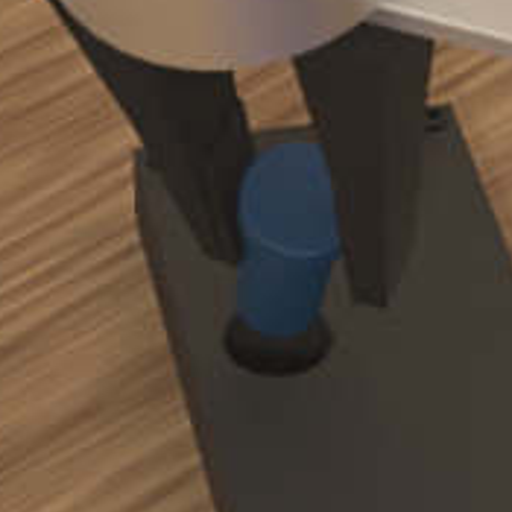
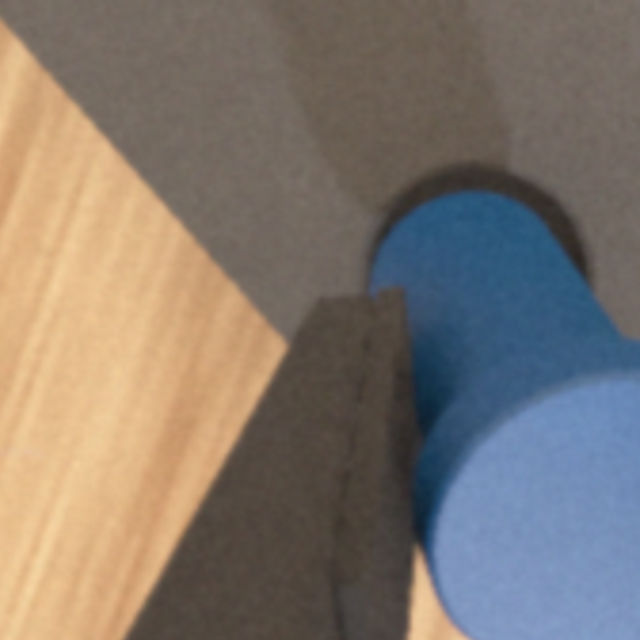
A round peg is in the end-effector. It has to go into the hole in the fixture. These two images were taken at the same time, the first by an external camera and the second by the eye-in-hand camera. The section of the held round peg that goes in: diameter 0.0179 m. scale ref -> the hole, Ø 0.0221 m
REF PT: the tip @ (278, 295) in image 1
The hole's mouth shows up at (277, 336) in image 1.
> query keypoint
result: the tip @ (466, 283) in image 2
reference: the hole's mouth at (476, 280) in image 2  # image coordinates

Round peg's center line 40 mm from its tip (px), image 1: (301, 203)
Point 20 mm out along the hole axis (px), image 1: (277, 263)
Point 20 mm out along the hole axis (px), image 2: (467, 314)
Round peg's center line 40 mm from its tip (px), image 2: (591, 515)
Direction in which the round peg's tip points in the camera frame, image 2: [-0.26, -0.42, 0.87]
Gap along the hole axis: 0.0102 m
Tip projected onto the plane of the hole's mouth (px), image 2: (471, 268)
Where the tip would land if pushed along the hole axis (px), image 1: (278, 331)
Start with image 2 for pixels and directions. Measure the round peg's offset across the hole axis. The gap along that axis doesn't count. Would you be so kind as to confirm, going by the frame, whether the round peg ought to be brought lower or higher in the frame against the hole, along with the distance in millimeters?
Lower, 1.2 mm
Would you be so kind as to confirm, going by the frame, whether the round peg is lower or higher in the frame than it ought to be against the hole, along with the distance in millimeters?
Higher, 1.2 mm
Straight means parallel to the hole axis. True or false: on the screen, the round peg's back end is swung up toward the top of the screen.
False
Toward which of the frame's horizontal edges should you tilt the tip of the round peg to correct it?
Toward the bottom edge
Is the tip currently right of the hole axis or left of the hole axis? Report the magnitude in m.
Left, 0.0005 m
